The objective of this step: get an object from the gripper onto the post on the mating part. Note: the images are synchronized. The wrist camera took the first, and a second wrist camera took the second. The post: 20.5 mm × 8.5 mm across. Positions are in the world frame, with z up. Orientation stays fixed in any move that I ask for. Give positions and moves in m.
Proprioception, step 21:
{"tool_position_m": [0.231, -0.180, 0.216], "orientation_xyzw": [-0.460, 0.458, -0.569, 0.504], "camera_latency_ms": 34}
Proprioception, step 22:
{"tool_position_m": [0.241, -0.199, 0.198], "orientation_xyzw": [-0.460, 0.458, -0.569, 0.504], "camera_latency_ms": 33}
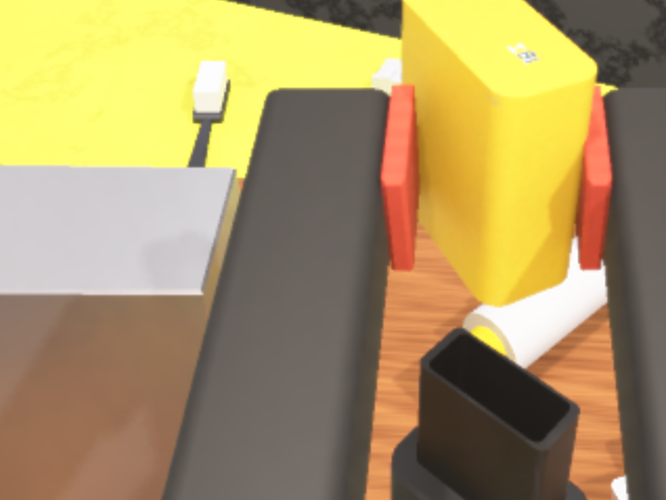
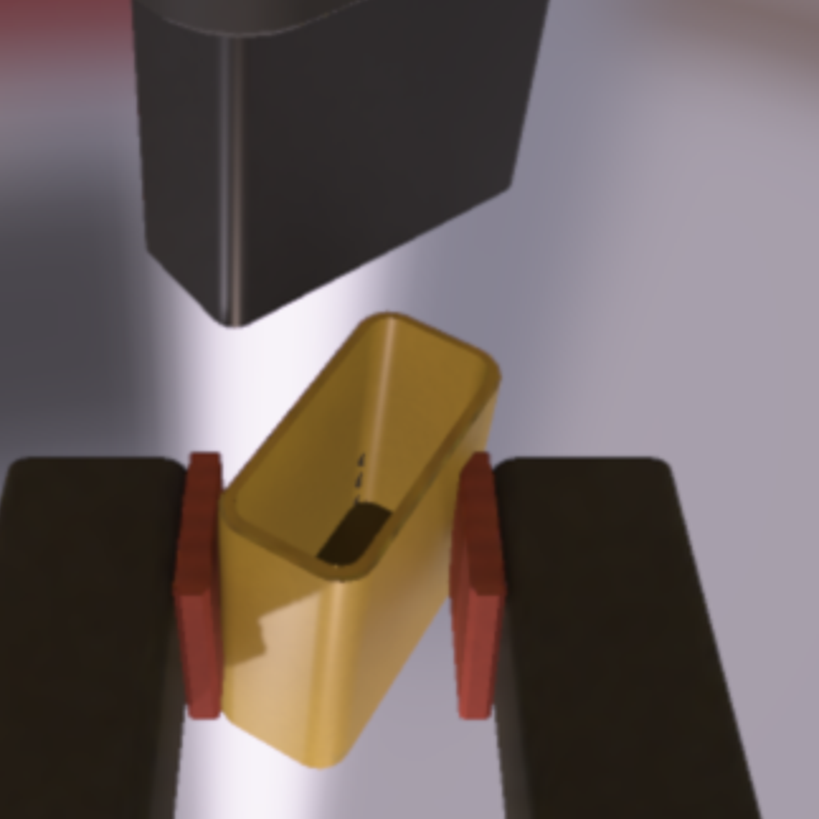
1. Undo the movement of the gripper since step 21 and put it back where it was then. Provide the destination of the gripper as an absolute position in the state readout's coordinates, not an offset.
[0.231, -0.180, 0.216]
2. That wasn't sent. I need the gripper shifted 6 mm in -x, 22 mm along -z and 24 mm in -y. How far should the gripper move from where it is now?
[-0.006, -0.024, -0.022]
